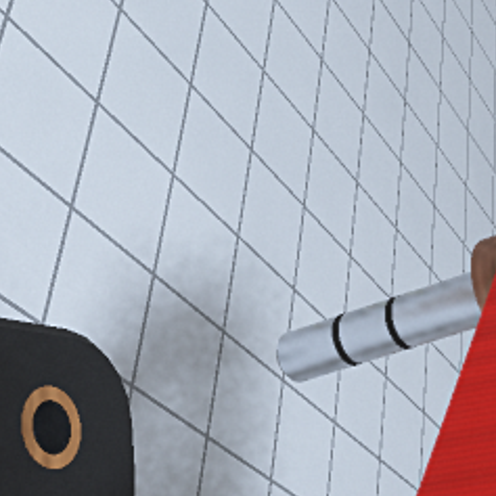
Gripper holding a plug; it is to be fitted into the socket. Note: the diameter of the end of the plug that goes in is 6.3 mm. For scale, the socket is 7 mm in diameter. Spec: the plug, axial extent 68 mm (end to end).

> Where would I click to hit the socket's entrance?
[51, 427]
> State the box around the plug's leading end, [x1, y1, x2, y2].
[276, 341, 300, 376]
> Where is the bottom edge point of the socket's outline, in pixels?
[56, 454]
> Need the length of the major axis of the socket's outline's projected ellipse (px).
55
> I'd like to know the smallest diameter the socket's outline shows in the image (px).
39
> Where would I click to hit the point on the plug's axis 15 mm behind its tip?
[390, 326]
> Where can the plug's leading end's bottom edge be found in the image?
[293, 376]
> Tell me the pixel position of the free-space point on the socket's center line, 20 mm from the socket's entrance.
[188, 401]
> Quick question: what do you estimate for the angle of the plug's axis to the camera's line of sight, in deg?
53.9
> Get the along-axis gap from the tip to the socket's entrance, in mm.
33
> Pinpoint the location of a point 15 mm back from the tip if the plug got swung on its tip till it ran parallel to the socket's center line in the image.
[400, 337]
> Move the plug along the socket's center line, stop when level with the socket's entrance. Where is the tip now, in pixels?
[57, 403]
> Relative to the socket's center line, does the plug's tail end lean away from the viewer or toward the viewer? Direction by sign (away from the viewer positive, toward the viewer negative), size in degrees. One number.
-7.3
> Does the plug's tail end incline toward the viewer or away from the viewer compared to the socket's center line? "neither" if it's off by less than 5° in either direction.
Toward
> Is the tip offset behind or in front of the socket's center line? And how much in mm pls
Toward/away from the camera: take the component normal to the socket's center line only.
2 mm behind
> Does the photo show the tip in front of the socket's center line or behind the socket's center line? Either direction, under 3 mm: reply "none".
none
